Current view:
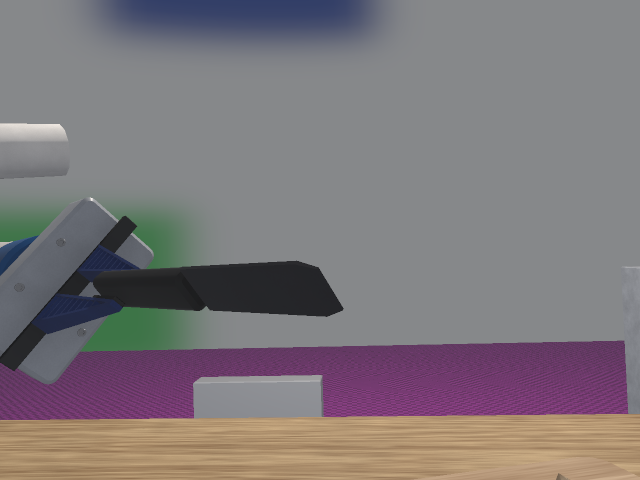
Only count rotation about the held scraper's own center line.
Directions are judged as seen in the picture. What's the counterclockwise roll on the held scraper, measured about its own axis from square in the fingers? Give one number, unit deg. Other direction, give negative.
-11
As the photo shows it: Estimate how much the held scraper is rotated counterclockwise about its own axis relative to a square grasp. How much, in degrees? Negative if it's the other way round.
-11
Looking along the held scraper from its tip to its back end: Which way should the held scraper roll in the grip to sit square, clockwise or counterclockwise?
counterclockwise
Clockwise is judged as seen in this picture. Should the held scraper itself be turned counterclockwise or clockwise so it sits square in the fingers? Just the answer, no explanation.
counterclockwise
